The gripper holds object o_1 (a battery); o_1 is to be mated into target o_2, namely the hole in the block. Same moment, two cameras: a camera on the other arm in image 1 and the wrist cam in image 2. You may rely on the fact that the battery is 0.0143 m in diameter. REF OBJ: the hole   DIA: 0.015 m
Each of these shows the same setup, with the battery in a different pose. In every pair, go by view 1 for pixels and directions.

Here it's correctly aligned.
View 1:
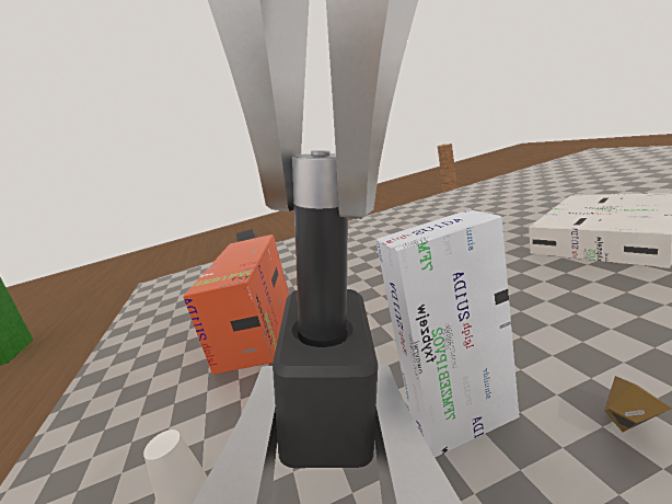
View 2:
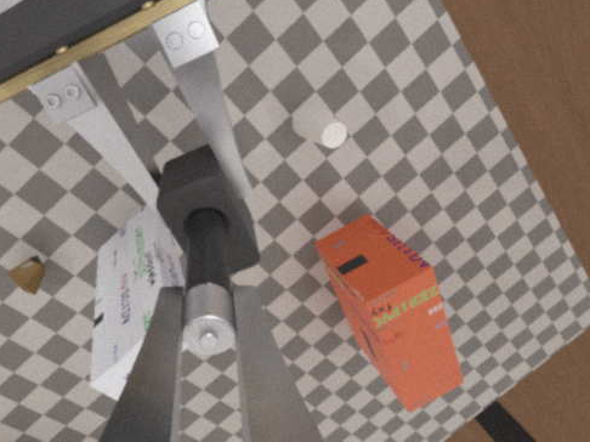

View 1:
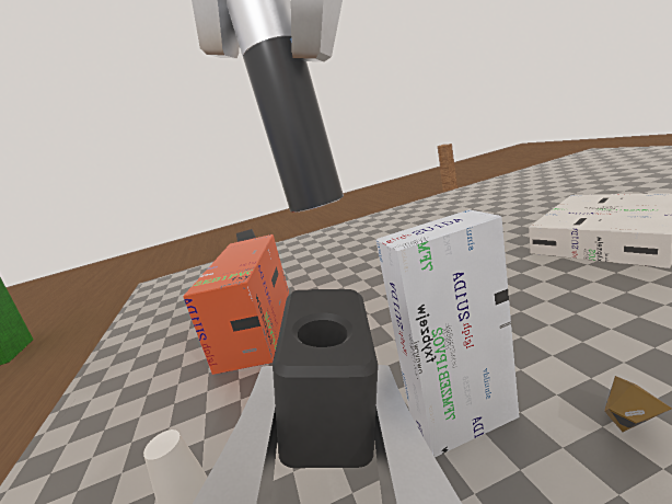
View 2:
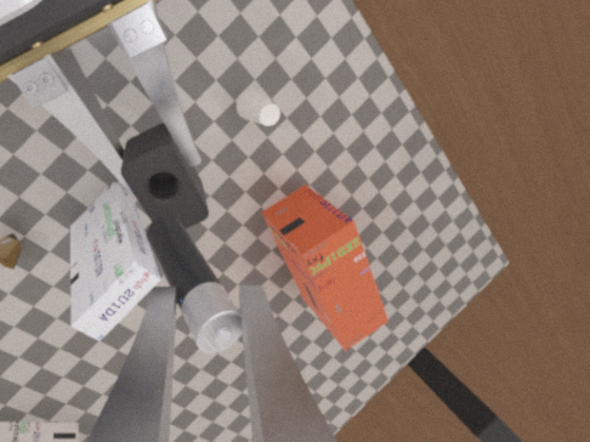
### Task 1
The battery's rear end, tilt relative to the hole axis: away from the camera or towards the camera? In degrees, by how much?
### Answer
away, 7°
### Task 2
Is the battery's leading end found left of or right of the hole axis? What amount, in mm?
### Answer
left, 1 mm
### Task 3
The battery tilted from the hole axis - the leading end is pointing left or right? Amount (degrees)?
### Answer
right, 15°
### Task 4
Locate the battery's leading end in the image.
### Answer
(317, 204)
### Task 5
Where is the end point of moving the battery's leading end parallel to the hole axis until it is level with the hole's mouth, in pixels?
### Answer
(319, 332)
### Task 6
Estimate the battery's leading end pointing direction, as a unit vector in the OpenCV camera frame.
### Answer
[0.28, 0.94, 0.19]
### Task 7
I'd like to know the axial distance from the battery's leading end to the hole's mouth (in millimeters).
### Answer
38 mm

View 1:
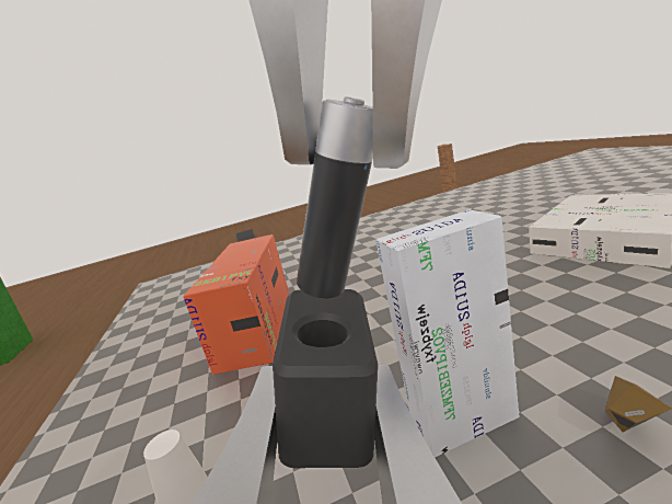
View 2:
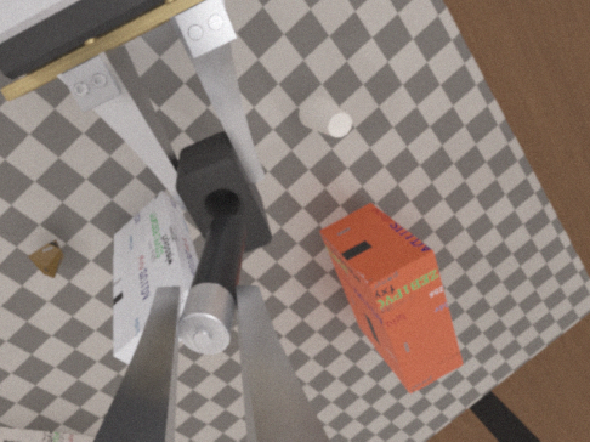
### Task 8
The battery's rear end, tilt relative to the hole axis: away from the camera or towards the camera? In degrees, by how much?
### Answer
towards, 6°
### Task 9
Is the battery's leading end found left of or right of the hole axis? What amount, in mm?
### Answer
0 mm
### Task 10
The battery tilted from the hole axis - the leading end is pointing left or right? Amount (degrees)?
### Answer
left, 9°
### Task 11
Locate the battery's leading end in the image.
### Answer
(320, 285)
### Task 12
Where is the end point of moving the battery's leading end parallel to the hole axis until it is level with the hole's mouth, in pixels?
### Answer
(320, 323)
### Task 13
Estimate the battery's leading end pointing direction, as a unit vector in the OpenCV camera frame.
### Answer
[-0.16, 0.90, 0.41]
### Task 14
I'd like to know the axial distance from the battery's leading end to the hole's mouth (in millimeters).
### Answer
13 mm

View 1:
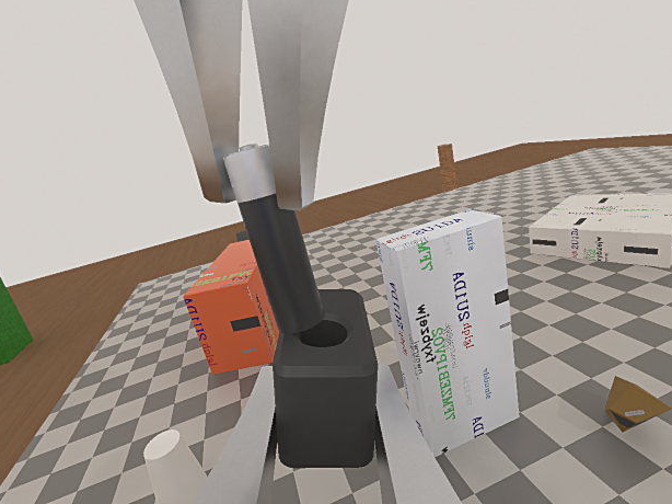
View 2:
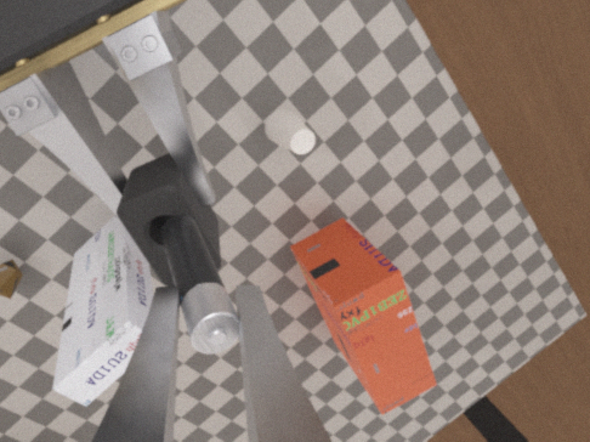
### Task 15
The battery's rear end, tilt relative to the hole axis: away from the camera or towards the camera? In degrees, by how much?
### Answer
away, 5°
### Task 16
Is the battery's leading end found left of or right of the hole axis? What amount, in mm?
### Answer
left, 6 mm
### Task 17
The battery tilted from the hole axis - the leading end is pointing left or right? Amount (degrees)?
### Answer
right, 14°
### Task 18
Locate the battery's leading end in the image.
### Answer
(301, 321)
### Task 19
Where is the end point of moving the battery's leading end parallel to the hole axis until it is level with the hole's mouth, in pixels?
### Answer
(301, 330)
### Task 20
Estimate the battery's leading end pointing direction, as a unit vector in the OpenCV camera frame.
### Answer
[0.25, 0.94, 0.22]
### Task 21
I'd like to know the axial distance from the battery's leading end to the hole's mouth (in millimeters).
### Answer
3 mm
